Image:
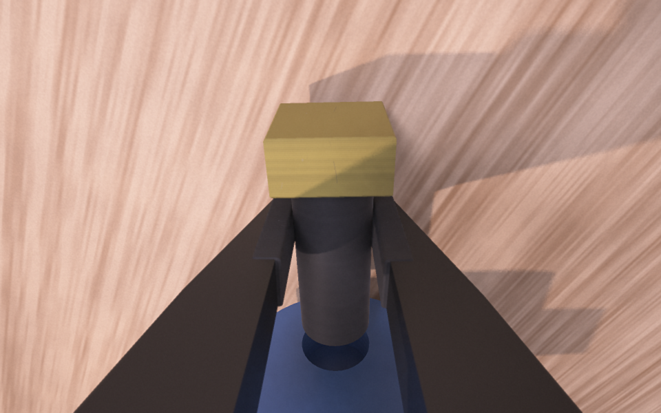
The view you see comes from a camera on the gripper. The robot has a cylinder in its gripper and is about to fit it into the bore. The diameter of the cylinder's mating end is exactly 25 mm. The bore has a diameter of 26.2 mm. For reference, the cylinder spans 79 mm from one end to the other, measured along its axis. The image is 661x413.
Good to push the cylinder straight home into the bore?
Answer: Yes. It's lined up and straight, so push it straight in.
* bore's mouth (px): [335, 341]
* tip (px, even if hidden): [335, 322]
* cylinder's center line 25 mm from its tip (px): [334, 270]
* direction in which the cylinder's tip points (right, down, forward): [0.02, 0.86, 0.50]
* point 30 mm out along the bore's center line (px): [334, 282]
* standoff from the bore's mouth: 11 mm
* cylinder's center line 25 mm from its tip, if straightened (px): [334, 270]
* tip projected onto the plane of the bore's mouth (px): [335, 341]
